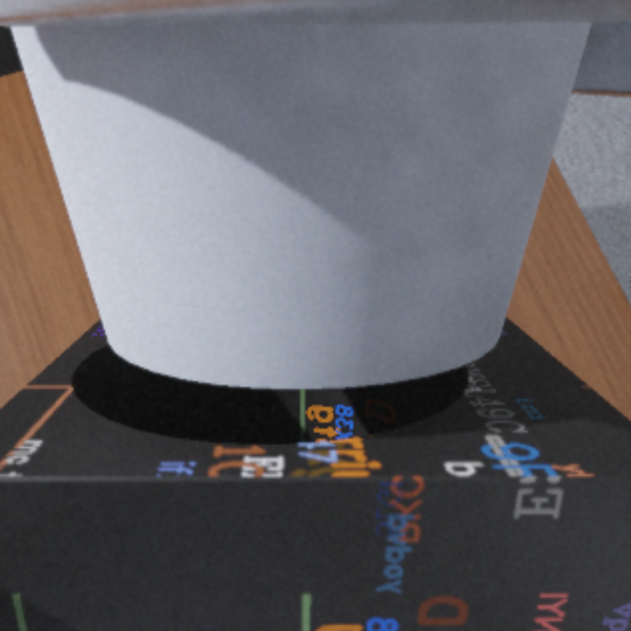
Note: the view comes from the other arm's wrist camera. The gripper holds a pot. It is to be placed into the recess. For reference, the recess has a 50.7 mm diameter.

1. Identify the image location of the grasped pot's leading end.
[303, 322]
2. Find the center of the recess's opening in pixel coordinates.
[272, 362]
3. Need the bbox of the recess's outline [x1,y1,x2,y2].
[72, 315, 468, 443]
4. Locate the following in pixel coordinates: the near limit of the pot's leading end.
[309, 388]
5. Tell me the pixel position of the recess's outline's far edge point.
[275, 315]
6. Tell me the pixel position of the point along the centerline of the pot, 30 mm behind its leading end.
[300, 43]
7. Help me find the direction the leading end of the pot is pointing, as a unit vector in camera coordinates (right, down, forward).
[0.01, 0.92, 0.39]
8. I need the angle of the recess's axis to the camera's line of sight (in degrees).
72°
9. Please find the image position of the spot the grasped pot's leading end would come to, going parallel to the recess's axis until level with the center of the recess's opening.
[303, 371]
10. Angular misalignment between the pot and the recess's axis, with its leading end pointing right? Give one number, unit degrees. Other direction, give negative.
1
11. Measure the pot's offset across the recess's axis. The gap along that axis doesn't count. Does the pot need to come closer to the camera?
No.
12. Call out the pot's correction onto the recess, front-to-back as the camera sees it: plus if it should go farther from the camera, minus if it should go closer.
+3.6 mm
